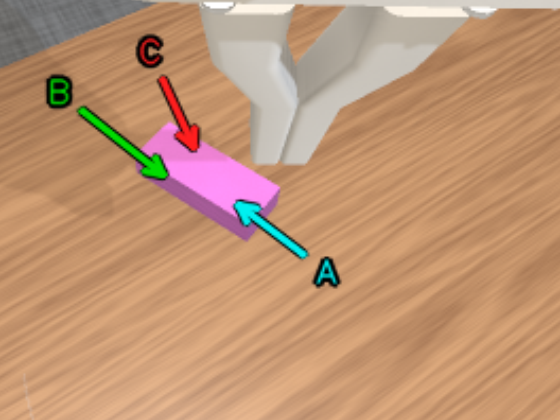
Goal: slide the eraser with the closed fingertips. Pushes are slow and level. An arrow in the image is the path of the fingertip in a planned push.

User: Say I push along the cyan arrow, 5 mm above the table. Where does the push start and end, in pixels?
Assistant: From (303, 254) to (238, 205)

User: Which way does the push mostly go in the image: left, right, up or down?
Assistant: left

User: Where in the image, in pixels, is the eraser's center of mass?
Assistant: (206, 179)

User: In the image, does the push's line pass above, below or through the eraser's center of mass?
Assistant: Through it

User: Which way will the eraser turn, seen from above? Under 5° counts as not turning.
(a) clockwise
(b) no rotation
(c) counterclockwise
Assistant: b
